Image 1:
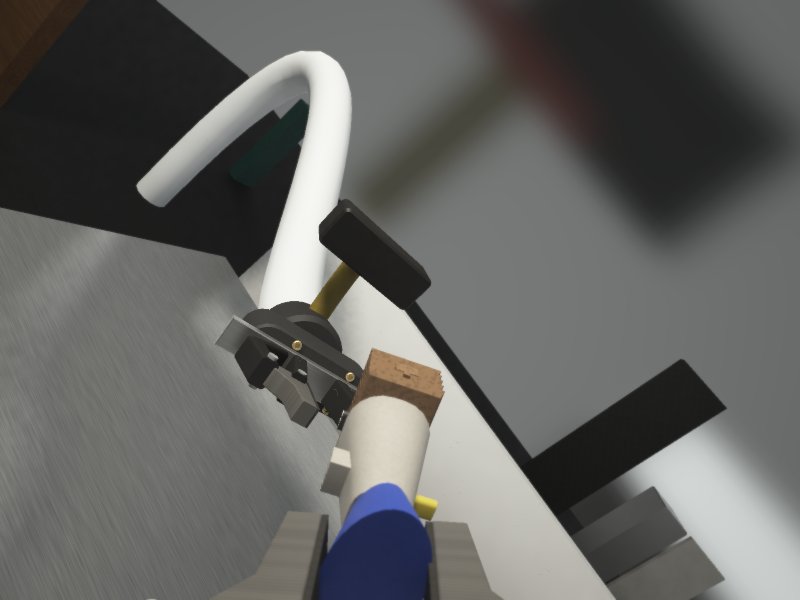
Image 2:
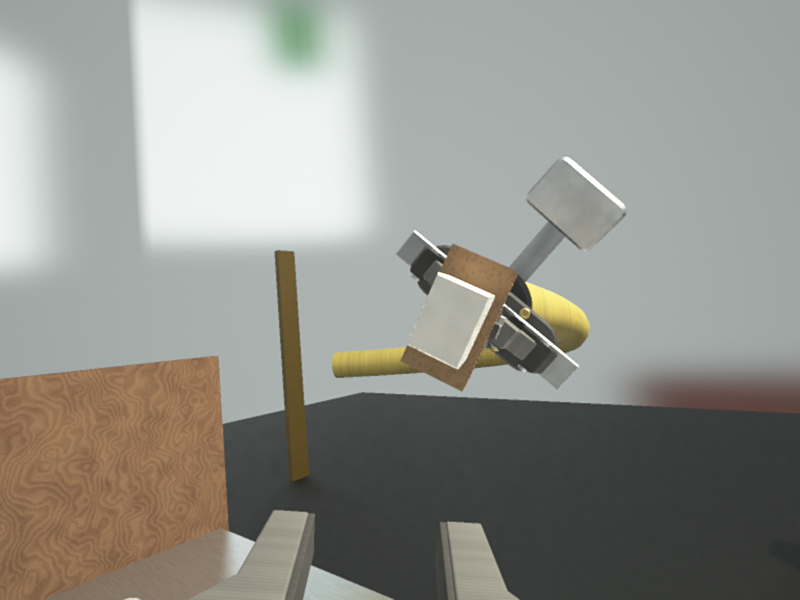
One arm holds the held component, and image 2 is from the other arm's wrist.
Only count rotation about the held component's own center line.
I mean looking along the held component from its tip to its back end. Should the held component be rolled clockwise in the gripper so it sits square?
Yes
